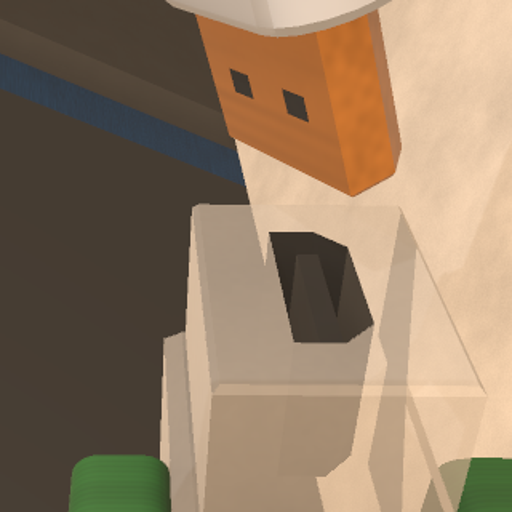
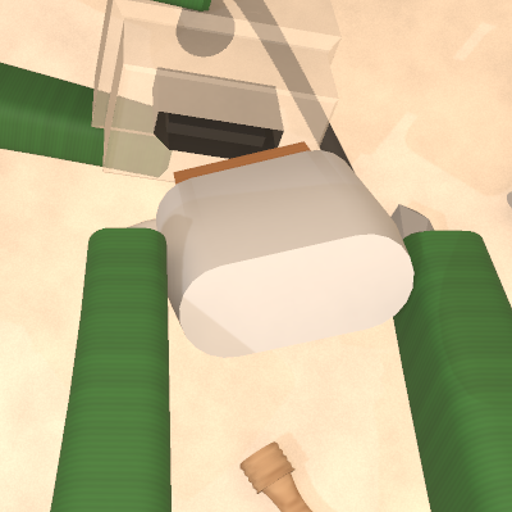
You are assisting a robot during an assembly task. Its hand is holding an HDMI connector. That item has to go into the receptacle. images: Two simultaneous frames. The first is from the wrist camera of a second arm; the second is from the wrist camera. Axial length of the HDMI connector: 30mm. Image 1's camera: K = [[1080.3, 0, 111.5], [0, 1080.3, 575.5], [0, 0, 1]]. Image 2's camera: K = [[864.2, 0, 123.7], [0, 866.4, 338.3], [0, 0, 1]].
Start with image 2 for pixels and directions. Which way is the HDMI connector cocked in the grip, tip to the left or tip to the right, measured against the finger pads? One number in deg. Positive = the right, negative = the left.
-2
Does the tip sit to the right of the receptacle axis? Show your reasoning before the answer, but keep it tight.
Tip at [241, 176], receptacle at [216, 138]
Gap along the axis ≈ 7.1 mm
Pushed straight in, it lands at [236, 137]
Its miss has a component of 20.1 px to the right
Scale that way ≈ 9.01 px/mm
Offset = 20.1 / 9.01 = 2.2 mm
Final answer: Yes
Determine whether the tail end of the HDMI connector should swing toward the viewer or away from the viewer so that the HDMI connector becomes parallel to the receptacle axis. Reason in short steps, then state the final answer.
Tip at [241, 176]
20 mm back along its center line: [273, 249]
If it were straight, that would be at [258, 312]
The difference has a component of 52.0 px toward the viewer
At about 7.99 px/mm, that's 52.0 / 7.99 = 6.5 mm
Its tail end leans asin(6.5 / 20) = 19° that way, so its tip points away from the viewer
Final answer: Away
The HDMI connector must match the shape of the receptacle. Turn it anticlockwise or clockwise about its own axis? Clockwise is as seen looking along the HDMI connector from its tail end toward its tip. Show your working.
Across its tip, its midline runs from [177, 191] to [306, 161]
Matched to the receptacle, that would run from [177, 165] to [304, 186]
So it's rolled about 23° anticlockwise
Final answer: Clockwise
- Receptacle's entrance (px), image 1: [320, 283]
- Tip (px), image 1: [319, 149]
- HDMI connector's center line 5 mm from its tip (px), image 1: [300, 61]
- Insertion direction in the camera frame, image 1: [0.00, 0.75, 0.66]
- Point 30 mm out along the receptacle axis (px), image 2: [236, 338]
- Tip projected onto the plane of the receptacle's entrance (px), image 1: [305, 266]
